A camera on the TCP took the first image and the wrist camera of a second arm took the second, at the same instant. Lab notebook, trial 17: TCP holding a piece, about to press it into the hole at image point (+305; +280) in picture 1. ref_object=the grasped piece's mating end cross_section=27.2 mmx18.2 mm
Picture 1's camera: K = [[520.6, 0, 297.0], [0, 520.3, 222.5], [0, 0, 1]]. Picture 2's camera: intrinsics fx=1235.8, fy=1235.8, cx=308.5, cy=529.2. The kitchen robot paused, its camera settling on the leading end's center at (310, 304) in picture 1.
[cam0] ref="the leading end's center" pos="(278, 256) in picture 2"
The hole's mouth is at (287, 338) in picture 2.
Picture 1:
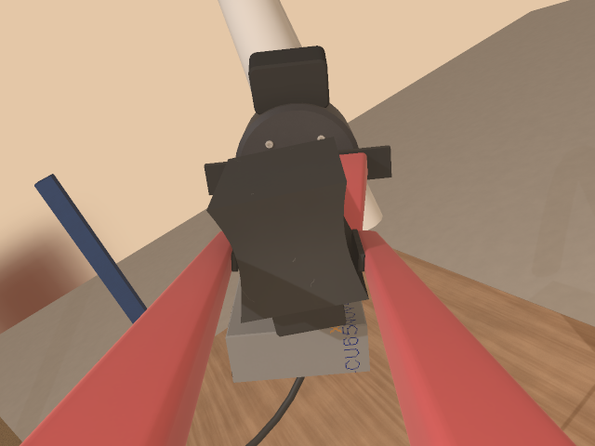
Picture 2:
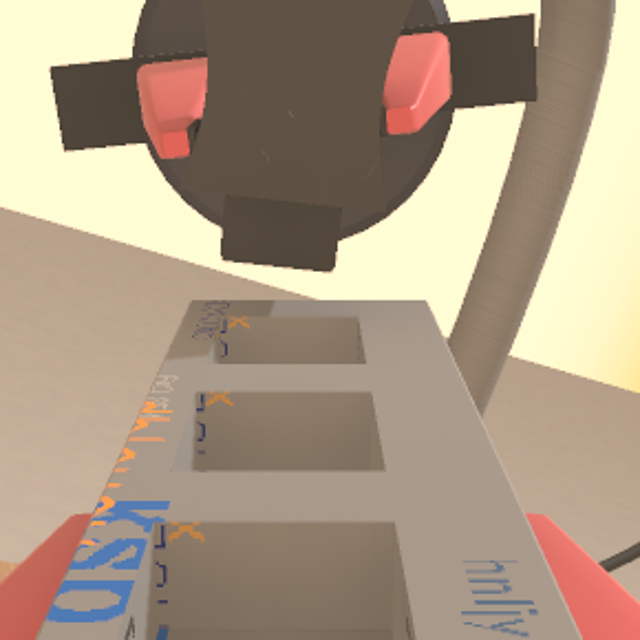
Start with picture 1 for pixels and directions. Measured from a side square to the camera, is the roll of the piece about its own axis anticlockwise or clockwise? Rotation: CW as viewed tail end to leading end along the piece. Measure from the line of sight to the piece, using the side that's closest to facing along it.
Clockwise

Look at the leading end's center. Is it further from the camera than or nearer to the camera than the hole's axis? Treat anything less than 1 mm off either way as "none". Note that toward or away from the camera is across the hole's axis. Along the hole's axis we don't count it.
Nearer

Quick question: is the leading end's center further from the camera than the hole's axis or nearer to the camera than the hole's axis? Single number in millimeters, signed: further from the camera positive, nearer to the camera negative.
-28.9

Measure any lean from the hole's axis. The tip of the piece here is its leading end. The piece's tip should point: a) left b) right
a

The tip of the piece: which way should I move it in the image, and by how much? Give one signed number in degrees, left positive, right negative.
6°

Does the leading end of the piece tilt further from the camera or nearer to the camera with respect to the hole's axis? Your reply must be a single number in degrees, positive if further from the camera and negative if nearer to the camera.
+2

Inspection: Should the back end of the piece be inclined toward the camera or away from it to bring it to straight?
The back end should be inclined 2° away from the camera.

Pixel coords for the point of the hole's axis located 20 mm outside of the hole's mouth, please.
(299, 225)

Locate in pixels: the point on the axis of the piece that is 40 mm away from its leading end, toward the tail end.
(278, 170)

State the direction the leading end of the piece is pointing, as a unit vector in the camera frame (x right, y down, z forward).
[0.21, 0.90, 0.38]

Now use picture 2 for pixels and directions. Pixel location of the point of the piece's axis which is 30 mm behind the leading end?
(298, 65)

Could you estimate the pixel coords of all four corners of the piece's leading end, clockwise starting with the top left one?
(231, 241), (328, 252), (331, 273), (222, 260)

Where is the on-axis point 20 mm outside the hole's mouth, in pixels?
(286, 199)

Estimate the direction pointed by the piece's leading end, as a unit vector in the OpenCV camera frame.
[-0.11, 0.94, 0.33]

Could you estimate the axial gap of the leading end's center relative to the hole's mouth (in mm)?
7.4 mm

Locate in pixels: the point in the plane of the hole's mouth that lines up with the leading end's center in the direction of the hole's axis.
(279, 300)

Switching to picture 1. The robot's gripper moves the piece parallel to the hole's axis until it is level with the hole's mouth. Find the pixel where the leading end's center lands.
(313, 326)
